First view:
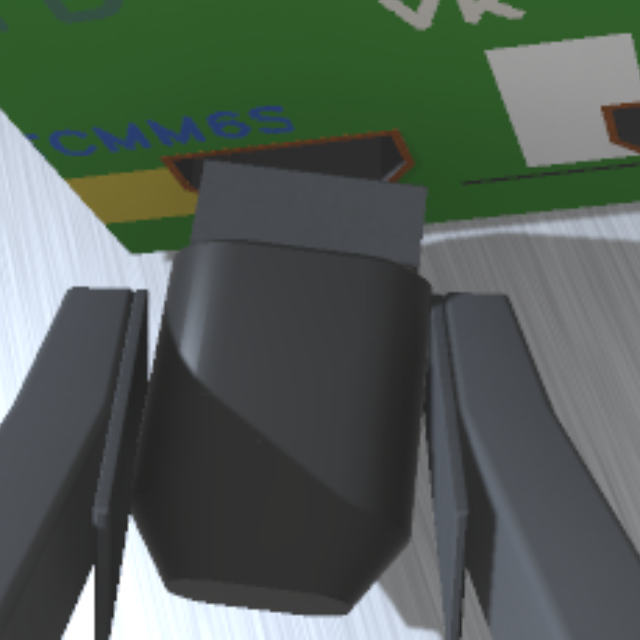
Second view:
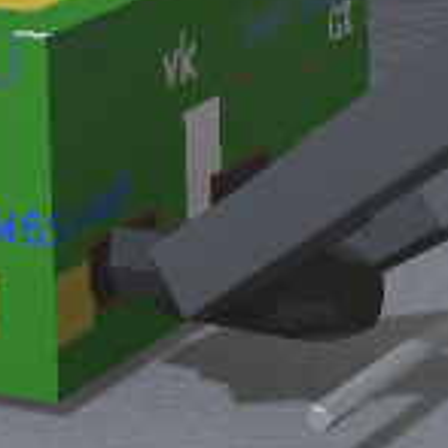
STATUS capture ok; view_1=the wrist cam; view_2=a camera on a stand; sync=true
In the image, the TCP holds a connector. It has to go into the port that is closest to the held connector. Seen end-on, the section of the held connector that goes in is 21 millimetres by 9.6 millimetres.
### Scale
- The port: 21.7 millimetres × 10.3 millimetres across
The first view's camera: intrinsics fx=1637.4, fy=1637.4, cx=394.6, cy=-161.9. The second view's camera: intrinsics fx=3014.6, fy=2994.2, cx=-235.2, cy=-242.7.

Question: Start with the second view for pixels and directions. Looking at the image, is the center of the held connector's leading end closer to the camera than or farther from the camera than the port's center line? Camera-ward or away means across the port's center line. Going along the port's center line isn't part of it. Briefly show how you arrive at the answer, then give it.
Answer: The second view: tip at (145, 261), port at (124, 262)
The first view: tip at (315, 192), port at (294, 170)
Let g be the gap along the axis, d the offset away from the second view's camera, and s the offset downward in the second view
s ≈ -0.6 mm
In the second view it looks 3.1 mm out along the axis: 0.9 g + 0.44 d = 3.1
In the first view it looks 2.1 mm across the axis (right is positive): 1.0 d - 0.03 s = 2.1
Solving: g = 2.4 mm, d = 2.1 mm
Answer: farther
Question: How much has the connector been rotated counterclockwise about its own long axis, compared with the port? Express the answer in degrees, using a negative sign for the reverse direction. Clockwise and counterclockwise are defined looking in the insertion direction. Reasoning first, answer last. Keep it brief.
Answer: Across its tip, its midline runs from (141, 292) to (149, 229)
Matched to the port, that would run from (146, 291) to (144, 230)
So it's rolled about 17° clockwise
Answer: -17
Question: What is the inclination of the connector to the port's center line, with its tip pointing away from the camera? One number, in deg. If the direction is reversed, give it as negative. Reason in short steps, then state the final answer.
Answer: If it were straight, the connector would be seen about 64° from end-on
It's seen about 58° from end-on
Its back end leans 64 - 58 = 6° closer to the camera, so its tip points farther from the camera
Answer: 6
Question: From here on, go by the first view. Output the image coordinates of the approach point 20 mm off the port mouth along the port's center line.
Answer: (288, 374)
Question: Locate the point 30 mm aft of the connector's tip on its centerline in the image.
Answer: (269, 518)
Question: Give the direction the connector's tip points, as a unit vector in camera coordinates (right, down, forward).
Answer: [0.10, -0.80, 0.59]
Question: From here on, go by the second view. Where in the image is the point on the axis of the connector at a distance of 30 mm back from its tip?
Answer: (319, 290)
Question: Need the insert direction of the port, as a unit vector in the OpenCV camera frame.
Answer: [-0.83, -0.03, 0.55]
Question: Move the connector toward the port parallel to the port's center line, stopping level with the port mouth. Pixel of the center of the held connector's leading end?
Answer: (130, 259)
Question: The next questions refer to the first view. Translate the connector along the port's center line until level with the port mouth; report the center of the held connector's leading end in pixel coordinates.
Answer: (315, 168)
